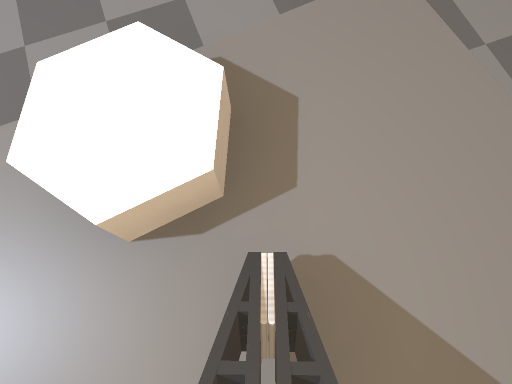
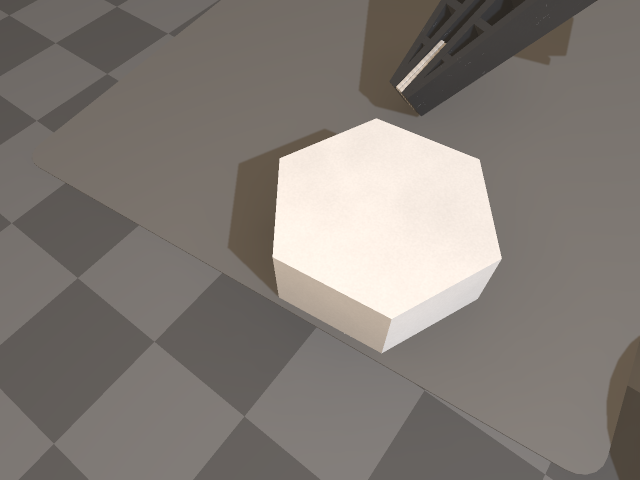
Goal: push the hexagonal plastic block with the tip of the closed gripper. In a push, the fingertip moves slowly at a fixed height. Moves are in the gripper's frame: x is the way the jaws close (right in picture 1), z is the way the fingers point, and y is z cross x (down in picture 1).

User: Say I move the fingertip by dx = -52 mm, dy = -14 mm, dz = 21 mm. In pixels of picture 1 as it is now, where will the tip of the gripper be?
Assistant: (121, 200)

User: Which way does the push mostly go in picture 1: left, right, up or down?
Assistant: left

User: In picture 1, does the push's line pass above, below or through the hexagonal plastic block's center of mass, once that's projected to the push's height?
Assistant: Below it

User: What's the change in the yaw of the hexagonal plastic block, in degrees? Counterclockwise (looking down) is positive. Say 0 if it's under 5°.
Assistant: -24
